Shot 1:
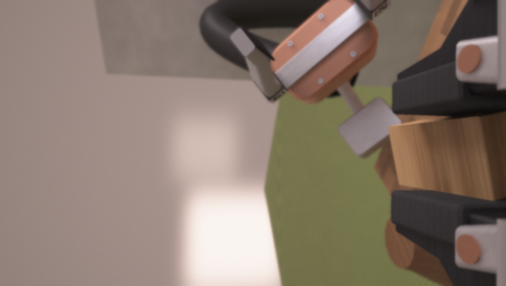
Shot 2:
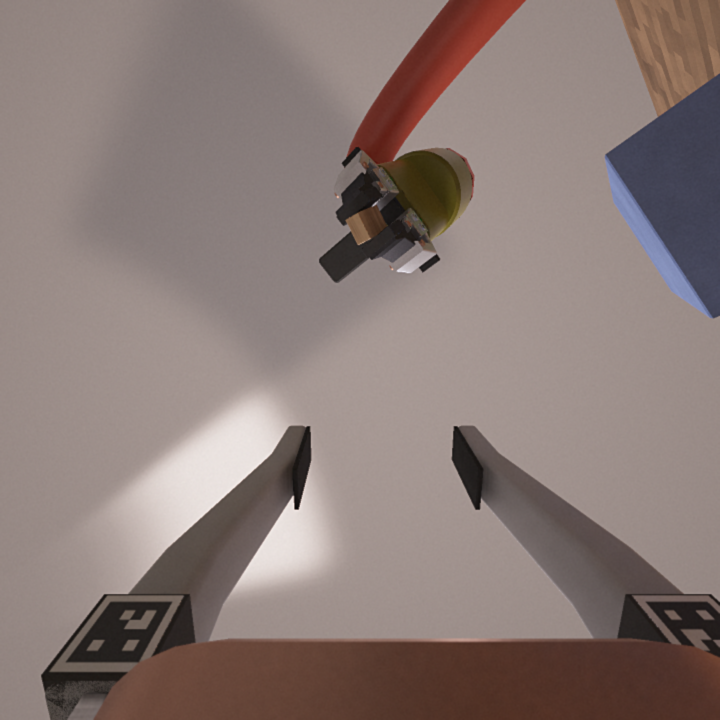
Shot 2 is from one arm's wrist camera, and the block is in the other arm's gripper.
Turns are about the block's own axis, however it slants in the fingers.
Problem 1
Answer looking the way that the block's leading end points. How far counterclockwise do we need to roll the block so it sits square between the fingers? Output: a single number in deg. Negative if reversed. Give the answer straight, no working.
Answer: -12.3
